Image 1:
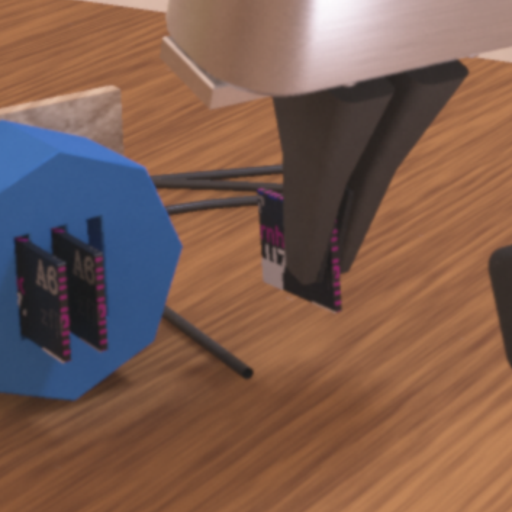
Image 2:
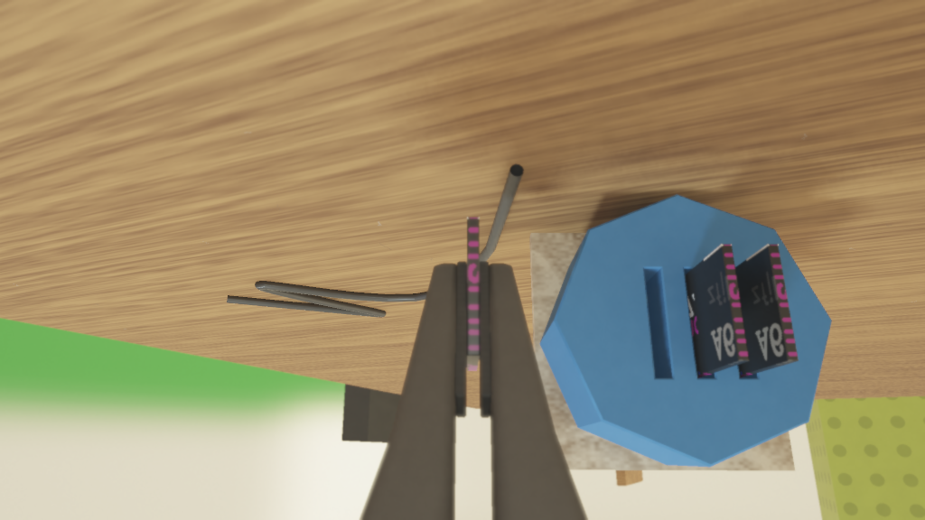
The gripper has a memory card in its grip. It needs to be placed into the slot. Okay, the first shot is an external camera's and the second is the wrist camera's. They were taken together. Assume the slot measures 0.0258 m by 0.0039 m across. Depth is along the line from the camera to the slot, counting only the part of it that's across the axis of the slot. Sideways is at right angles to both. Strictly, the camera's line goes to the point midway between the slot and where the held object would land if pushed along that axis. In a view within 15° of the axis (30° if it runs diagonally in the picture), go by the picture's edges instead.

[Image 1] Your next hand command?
Tilt the memory card's back end 2° down in the image and 2° farther from the camera, pivoting on its leading end. Shift the memory card 0.0265 m down in the image and 0.0339 m closer to the camera. Then push it straight in.
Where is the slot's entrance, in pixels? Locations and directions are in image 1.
x=97, y=268
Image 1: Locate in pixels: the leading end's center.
x=263, y=234
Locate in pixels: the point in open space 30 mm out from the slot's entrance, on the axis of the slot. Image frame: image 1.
x=161, y=307
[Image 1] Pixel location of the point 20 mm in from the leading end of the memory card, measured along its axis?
x=307, y=253
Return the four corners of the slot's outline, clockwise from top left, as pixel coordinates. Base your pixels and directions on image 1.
x=87, y=220, x=101, y=216, x=107, y=316, x=93, y=320
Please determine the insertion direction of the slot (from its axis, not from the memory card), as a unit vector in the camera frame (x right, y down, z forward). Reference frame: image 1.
[-0.61, -0.20, 0.77]
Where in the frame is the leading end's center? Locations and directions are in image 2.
x=471, y=315
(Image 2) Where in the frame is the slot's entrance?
x=658, y=321
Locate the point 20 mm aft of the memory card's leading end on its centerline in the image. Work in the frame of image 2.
x=472, y=297
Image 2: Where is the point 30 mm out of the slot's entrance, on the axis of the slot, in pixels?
x=708, y=285
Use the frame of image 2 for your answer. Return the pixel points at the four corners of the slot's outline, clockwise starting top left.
x=644, y=268, x=661, y=268, x=673, y=377, x=655, y=377
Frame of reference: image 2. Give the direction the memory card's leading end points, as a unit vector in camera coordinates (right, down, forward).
[0.01, 0.26, 0.97]
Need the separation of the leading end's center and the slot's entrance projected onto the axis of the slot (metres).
0.0065
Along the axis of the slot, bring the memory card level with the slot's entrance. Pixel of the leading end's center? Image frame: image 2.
x=471, y=322
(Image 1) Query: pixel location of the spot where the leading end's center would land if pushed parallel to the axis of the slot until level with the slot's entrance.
x=249, y=227
